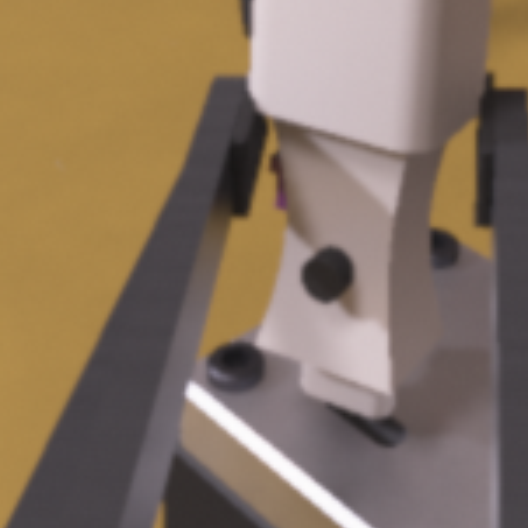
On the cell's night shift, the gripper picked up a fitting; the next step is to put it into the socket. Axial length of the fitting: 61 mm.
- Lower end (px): (347, 396)
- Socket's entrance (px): (365, 415)
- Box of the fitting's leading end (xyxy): [303, 376, 391, 417]
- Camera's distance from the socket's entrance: 17.6 cm
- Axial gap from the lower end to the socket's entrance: 2.5 mm
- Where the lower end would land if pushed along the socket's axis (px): (346, 415)
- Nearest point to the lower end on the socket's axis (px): (366, 397)
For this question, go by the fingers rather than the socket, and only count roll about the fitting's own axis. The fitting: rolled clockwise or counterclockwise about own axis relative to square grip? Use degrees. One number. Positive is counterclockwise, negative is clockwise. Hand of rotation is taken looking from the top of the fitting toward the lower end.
-25
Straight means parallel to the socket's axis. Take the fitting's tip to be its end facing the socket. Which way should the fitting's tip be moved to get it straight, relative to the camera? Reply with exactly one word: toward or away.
away
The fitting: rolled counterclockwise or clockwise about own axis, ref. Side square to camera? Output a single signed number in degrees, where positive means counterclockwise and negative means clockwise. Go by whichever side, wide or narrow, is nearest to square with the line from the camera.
-27
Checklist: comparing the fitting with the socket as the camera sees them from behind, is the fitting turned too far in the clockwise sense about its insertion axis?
No
